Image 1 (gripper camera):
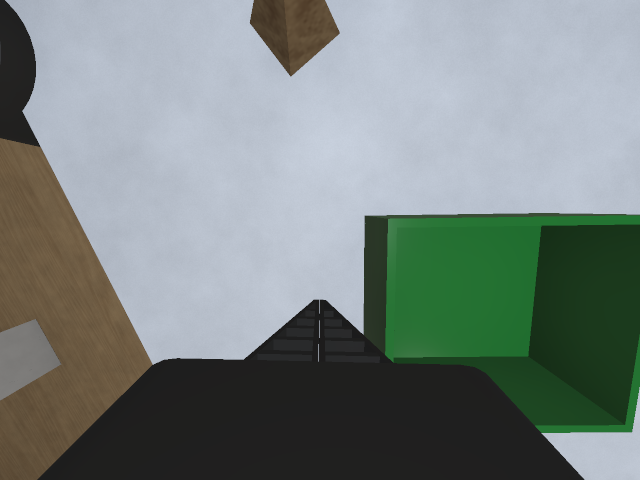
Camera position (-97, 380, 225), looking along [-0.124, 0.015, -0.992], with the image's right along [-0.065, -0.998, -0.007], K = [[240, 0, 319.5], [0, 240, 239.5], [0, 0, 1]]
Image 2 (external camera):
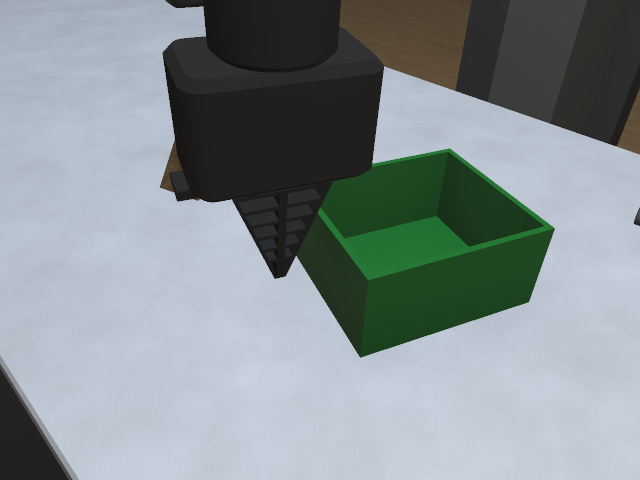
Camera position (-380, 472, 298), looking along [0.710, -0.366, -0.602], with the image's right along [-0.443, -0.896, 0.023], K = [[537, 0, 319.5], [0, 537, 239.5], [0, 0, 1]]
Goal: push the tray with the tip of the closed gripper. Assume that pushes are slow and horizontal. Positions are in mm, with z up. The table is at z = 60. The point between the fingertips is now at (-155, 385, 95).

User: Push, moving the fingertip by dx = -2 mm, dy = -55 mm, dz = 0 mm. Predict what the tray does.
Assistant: It slides along with almost no turn.

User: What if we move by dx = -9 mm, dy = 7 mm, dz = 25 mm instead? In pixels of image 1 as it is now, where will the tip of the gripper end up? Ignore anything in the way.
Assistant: (304, 356)

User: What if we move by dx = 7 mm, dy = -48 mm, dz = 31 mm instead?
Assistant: (429, 322)

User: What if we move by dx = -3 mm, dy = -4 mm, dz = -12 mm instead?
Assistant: (326, 308)

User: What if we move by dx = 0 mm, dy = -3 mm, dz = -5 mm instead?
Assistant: (324, 309)

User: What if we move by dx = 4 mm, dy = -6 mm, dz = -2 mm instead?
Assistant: (330, 304)
